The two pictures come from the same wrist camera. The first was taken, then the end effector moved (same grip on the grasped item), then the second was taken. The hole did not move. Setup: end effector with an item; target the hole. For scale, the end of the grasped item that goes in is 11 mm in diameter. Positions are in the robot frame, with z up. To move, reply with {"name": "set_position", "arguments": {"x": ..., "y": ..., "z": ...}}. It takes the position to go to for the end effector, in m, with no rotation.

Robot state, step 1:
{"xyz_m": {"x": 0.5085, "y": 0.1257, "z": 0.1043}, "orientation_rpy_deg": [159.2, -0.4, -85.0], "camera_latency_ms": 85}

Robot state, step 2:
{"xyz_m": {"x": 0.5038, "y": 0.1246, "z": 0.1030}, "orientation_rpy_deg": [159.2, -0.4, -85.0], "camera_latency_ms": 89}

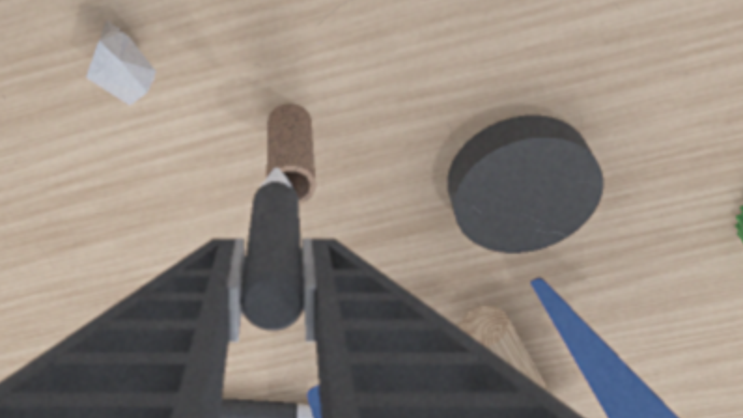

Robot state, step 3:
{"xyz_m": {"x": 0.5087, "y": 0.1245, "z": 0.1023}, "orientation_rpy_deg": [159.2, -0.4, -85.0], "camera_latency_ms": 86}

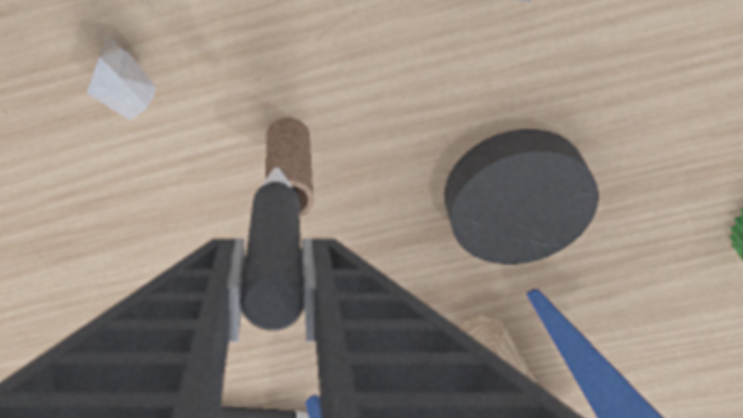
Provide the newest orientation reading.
[159.2, -0.4, -85.0]
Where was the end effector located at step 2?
{"x": 0.5038, "y": 0.1246, "z": 0.1030}
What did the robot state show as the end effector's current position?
{"x": 0.5087, "y": 0.1245, "z": 0.1023}
